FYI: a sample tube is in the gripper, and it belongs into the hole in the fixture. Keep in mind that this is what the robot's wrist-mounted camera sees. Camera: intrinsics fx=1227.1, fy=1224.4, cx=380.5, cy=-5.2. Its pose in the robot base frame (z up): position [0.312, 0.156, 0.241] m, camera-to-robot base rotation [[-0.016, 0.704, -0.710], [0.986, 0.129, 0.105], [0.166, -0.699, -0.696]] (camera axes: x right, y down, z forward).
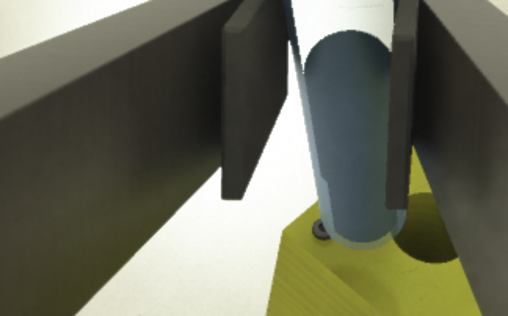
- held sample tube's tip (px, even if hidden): (363, 211)
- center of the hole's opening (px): (430, 227)
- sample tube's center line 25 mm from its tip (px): (357, 153)
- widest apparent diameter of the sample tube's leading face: 77 px
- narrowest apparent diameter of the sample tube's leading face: 72 px
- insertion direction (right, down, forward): [-0.17, 0.70, 0.70]
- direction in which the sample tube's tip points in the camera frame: [0.03, 0.54, 0.84]
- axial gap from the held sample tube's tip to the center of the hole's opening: 9.0 mm
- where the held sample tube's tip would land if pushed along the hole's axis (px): (356, 239)

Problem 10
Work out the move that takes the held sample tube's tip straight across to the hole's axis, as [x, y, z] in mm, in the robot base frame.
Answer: [-4.6, 14.4, 0.0]

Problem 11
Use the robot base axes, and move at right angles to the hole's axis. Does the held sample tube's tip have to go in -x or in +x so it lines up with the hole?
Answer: -x

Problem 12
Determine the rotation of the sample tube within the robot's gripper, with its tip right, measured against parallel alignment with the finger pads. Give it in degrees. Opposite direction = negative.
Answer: +1

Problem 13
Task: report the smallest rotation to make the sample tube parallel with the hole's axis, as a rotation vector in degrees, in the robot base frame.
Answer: [-11, -13, 0]

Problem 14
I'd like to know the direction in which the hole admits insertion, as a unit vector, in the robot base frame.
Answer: [0.00, 0.00, -1.00]

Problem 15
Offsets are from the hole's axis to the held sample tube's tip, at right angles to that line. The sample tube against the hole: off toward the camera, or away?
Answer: toward the camera

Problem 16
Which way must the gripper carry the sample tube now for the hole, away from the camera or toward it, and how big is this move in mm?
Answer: Away from the camera, 7.9 mm.

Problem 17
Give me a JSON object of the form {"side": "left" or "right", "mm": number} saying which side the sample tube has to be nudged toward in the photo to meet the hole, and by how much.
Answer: {"side": "right", "mm": 12.9}

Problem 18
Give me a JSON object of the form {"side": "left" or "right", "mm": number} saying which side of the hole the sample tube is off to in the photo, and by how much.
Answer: {"side": "left", "mm": 12.9}

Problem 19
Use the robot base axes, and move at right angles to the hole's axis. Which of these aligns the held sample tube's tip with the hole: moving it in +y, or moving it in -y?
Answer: +y

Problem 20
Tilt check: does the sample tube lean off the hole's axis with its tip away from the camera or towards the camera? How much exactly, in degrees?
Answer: 15° away

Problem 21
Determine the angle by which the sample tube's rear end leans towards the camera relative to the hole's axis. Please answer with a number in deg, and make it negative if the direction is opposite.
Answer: +15

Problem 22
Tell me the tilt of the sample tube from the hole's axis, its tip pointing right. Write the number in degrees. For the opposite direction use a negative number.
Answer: +7

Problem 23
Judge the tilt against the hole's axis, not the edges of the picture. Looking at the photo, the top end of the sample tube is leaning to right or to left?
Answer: left
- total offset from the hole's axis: 15.1 mm
